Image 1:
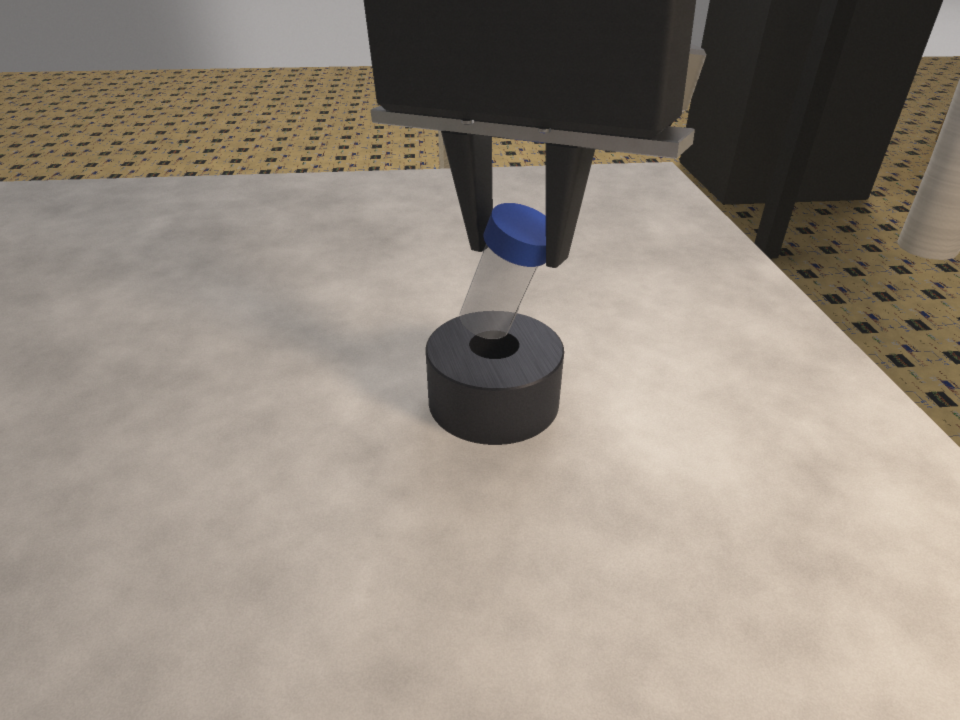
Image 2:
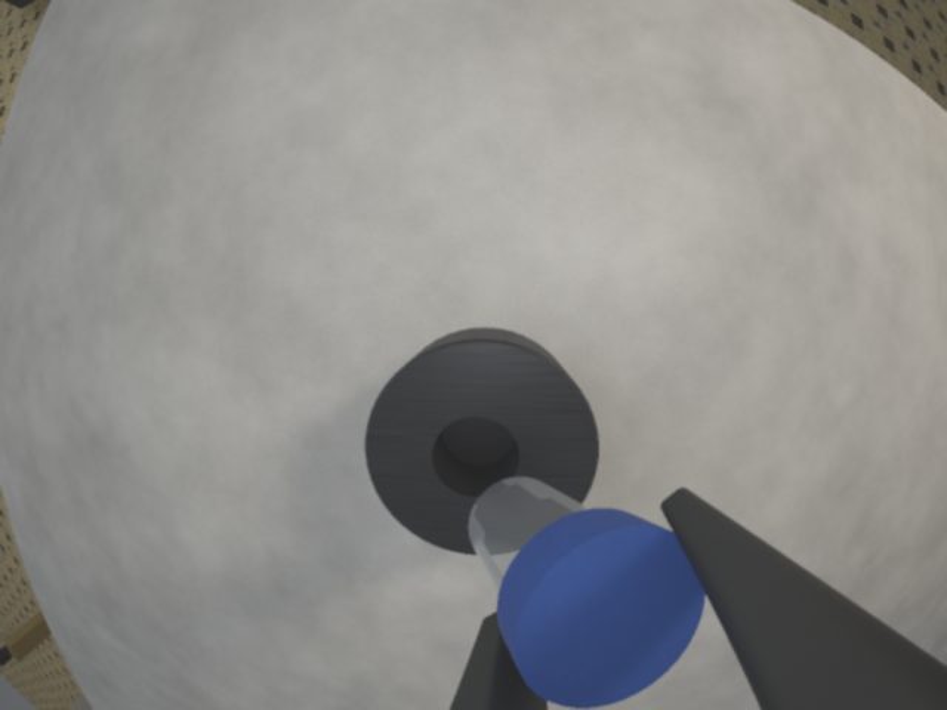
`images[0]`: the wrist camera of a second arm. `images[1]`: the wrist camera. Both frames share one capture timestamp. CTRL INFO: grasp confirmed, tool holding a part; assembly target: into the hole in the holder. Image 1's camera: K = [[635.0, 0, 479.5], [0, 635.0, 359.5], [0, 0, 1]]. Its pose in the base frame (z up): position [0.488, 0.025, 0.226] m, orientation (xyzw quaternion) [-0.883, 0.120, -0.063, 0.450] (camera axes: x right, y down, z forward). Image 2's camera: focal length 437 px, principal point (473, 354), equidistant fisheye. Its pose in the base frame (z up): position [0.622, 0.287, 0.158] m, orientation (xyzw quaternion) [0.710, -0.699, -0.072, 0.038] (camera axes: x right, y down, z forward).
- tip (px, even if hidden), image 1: (484, 322)
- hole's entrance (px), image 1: (494, 344)
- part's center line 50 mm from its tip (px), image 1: (518, 240)
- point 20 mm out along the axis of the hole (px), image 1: (494, 312)
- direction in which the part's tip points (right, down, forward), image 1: [-0.30, 0.69, 0.66]
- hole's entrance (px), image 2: (475, 458)
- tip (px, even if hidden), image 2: (516, 523)
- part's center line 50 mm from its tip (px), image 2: (594, 601)
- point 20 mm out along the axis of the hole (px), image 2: (472, 486)
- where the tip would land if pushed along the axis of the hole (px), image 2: (513, 486)
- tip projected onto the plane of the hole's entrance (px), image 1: (483, 359)
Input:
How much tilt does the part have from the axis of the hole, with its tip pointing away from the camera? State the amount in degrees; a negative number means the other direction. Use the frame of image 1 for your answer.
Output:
7.5
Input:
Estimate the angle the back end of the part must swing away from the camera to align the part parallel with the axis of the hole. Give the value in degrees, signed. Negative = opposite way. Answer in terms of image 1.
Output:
7.5
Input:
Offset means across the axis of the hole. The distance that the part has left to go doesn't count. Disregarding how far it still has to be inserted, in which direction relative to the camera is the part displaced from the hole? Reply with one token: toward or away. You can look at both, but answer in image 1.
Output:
toward
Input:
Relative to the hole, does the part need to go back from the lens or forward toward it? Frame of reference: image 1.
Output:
Back from the lens, 14 mm.
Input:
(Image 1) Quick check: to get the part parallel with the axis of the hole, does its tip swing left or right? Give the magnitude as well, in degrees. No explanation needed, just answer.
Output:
right, 17.7°
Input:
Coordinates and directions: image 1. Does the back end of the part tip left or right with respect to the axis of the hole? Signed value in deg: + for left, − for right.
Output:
-17.7
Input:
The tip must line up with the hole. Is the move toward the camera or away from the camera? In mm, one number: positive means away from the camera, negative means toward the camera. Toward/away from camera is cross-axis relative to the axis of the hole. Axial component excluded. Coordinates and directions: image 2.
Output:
-9
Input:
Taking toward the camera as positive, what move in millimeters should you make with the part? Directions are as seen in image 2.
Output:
9 mm
